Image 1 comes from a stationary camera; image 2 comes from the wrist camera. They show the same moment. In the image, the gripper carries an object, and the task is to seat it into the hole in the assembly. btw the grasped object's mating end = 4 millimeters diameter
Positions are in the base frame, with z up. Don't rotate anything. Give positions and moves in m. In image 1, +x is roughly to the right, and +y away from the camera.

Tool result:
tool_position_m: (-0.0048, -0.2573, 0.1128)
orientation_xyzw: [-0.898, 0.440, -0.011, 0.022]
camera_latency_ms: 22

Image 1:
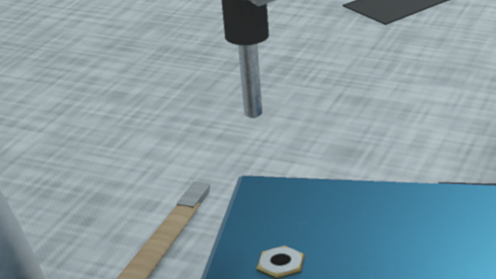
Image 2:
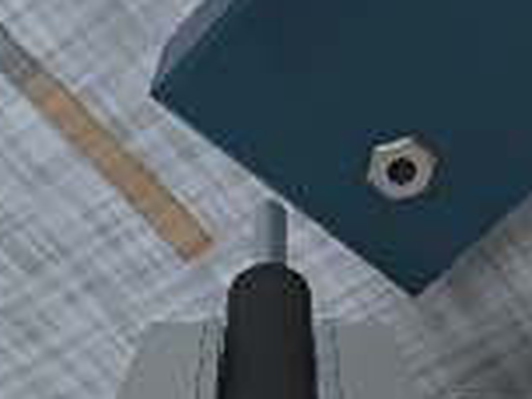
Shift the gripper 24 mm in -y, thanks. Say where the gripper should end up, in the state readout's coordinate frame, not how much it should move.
(-0.0048, -0.2813, 0.1128)

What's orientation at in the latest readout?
[-0.898, 0.440, -0.011, 0.022]

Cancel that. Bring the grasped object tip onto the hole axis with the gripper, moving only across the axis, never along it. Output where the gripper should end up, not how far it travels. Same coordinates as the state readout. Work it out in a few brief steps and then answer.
Now at (-0.0048, -0.2573, 0.1128)
Move by (0.0066, -0.0194, 0.0000)
x: -0.0048 + 0.0066 = 0.0018
y: -0.2573 - 0.0194 = -0.2767
z: 0.1128 + 0.0000 = 0.1128
Answer: (0.0018, -0.2767, 0.1128)
